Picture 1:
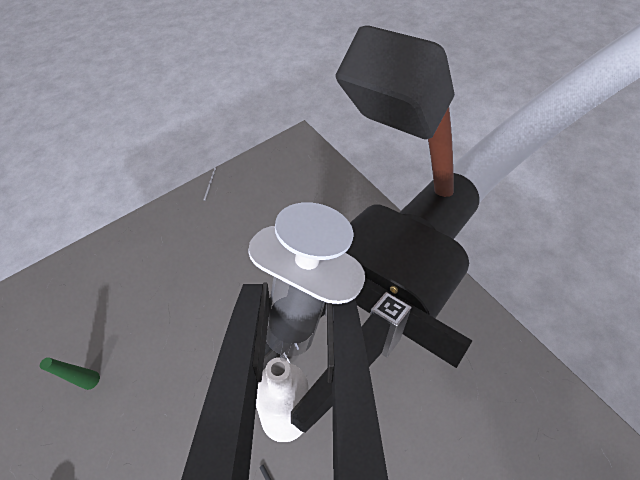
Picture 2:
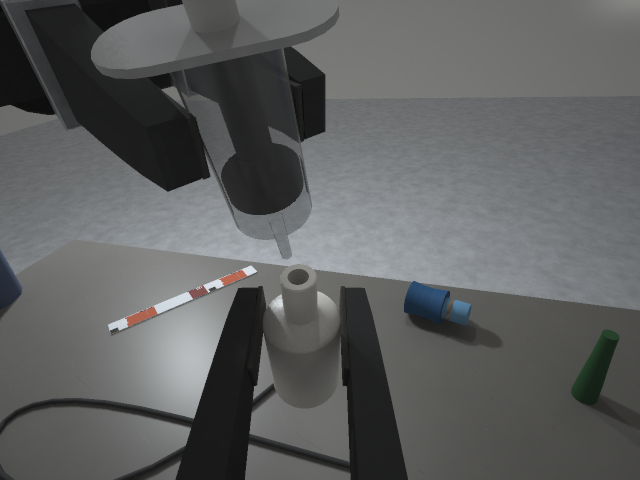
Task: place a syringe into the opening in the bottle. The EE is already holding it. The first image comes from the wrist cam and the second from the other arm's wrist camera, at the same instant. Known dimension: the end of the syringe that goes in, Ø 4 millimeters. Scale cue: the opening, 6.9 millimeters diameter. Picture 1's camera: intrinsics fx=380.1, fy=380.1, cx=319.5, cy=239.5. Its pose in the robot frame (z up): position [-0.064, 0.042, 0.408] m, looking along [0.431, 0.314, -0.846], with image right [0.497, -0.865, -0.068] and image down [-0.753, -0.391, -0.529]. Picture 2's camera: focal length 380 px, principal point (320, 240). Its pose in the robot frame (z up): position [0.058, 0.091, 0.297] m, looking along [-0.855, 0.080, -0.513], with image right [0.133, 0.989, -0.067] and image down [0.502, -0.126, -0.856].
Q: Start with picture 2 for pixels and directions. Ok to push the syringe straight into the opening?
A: Not yet. Tilt the syringe's back end 6.6° right and 8.1° farther from the camera, pivoting on its tip. Shift the syringe 3 mm right and 1 mm farther from the camera. Then guide it straight in.
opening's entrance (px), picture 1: (278, 368)
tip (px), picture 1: (283, 358)
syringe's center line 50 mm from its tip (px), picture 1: (299, 289)
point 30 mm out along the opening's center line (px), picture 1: (273, 337)
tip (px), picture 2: (286, 255)
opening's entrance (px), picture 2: (298, 276)
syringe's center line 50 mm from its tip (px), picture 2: (241, 106)
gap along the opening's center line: 12 mm
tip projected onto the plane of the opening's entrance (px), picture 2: (289, 280)
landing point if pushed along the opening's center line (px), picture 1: (284, 369)
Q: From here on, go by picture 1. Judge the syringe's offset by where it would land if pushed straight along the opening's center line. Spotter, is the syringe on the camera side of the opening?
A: Yes
